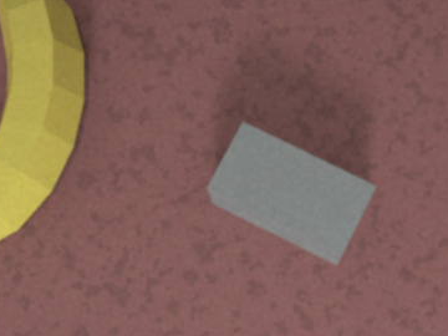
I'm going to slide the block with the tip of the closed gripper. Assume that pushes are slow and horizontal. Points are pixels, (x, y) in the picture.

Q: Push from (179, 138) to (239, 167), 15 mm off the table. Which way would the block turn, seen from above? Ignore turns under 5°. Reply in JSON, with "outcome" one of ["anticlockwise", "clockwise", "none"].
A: {"outcome": "none"}
